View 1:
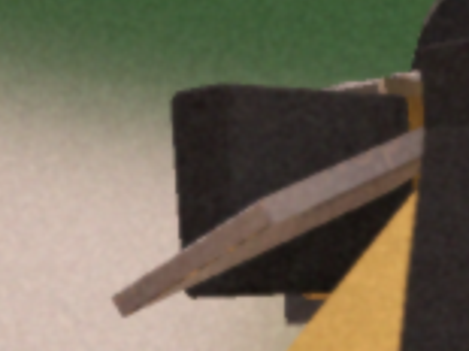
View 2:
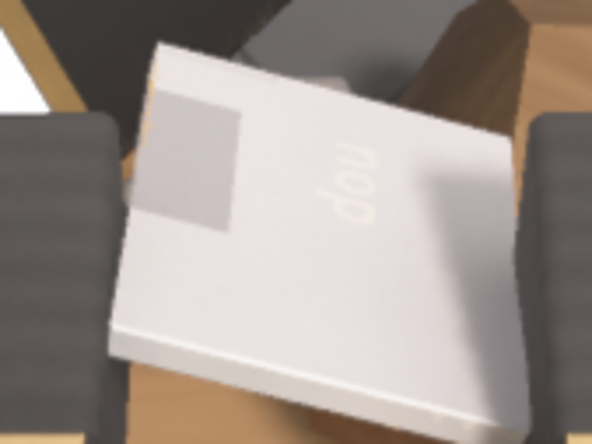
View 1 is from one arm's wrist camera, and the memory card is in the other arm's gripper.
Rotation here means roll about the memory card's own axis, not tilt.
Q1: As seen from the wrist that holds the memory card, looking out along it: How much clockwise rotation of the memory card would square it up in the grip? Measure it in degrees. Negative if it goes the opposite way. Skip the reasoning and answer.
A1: -16
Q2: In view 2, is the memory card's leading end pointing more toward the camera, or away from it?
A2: Away
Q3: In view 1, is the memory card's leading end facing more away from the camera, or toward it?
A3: Toward
